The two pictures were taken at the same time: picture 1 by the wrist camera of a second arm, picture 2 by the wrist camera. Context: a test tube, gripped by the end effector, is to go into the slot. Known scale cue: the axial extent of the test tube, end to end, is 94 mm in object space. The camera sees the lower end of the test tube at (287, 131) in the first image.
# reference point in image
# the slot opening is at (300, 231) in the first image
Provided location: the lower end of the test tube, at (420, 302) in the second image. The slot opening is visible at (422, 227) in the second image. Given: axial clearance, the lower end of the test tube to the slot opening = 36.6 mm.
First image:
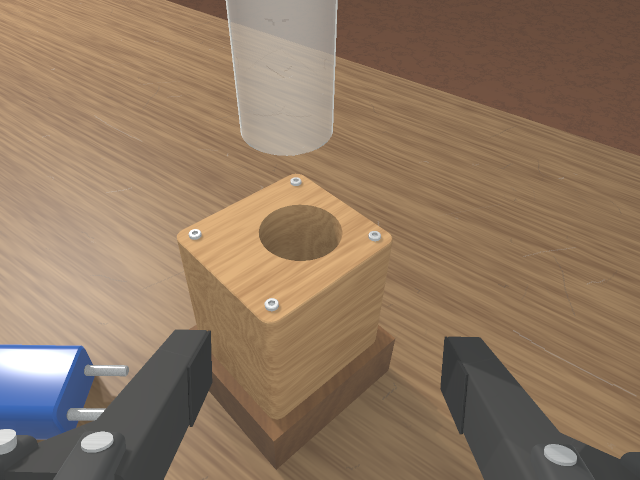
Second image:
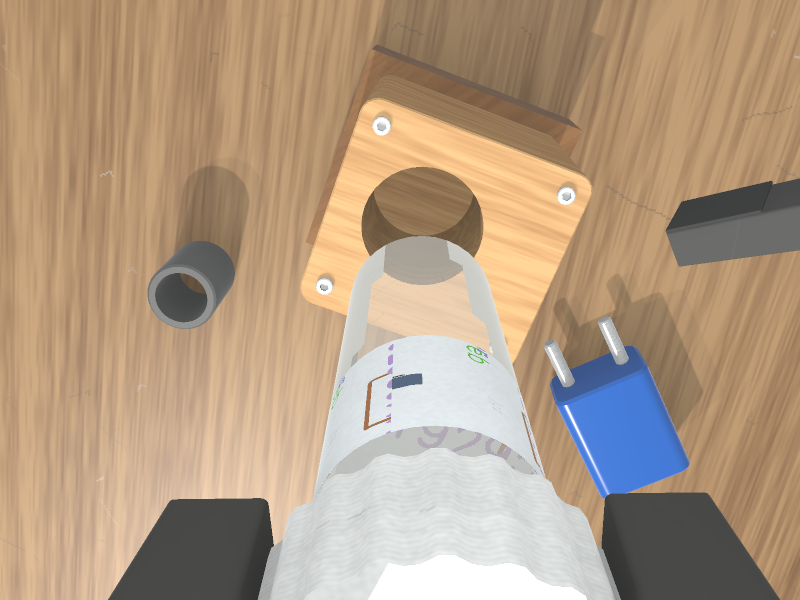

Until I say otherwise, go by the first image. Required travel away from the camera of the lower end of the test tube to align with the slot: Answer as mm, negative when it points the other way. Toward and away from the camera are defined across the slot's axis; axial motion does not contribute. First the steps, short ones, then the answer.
The first image: tip at (287, 131), slot at (300, 231)
The second image: tip at (420, 302), slot at (422, 227)
Let g be the gap along the axis, d the offset away from the first image's camera, and s the offset to the right in the first image
s ≈ -3.9 mm
In the first image it looks 28.4 mm out along the axis: 0.74 g + 0.67 d + 0.01 s = 28.4
In the second image it looks 0.2 mm across the axis (right is positive): -0.86 d - 0.51 s = 0.2
Solving: g = 36.5 mm, d = 2.1 mm
So: -2.1

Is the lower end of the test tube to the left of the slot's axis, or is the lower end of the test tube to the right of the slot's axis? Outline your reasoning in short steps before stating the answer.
Tip at (287, 131), slot at (300, 231)
Gap along the axis ≈ 36.6 mm
Pushed straight in, it lands at (289, 227)
Its miss has a component of 11.6 px to the left
Scale that way ≈ 3.0 px/mm
Offset = 11.6 / 3.0 = 3.9 mm
So: Left

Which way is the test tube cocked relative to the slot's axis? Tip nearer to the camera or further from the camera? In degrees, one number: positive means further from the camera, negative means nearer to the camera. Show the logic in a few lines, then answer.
Tip at (287, 131)
30 mm back along its center line: (283, 25)
If it were straight, that would be at (285, 24)
The difference has a component of 1.1 px nearer to the camera
At about 1.54 px/mm, that's 1.1 / 1.54 = 0.7 mm
Its back end leans asin(0.7 / 30) = 1° that way, so its tip points further from the camera
So: 1

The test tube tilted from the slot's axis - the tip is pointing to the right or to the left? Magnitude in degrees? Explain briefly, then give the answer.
Tip at (287, 131)
30 mm back along its center line: (283, 25)
If it were straight, that would be at (285, 24)
The difference has a component of 1.9 px to the left
At about 4.11 px/mm, that's 1.9 / 4.11 = 0.5 mm
Its back end leans asin(0.5 / 30) = 1° that way, so its tip points to the right
So: Right, 1°

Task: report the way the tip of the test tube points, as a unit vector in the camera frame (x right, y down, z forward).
[-0.01, 0.71, 0.70]

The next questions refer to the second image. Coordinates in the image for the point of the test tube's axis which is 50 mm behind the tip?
(427, 438)

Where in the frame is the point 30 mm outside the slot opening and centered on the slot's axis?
(420, 268)

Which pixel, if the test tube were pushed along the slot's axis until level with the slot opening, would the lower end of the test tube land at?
(422, 245)

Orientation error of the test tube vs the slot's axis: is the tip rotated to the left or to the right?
Left

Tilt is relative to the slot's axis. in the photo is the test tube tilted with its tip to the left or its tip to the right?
left
